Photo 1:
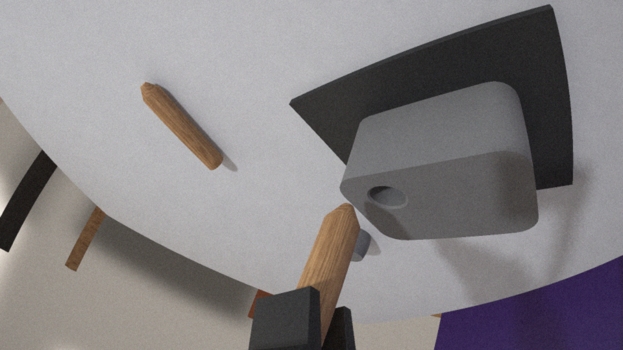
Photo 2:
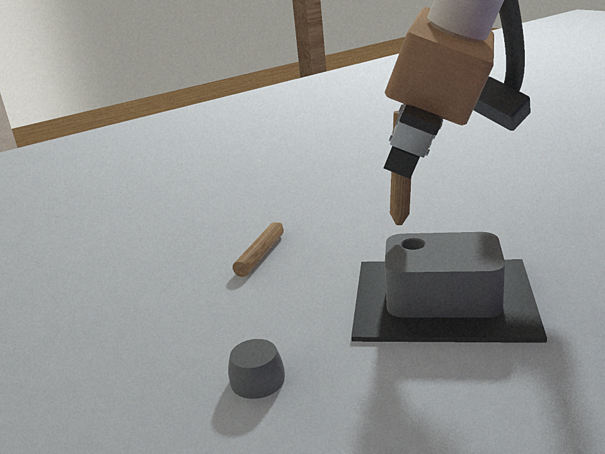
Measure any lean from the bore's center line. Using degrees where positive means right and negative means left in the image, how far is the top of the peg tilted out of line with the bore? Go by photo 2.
4°
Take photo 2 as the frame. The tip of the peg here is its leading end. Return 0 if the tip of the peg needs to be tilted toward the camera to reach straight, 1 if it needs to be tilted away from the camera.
1
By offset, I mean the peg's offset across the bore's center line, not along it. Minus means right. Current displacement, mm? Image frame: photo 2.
9.9 mm
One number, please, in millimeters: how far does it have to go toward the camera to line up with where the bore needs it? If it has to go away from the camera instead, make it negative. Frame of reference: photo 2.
+11.9 mm
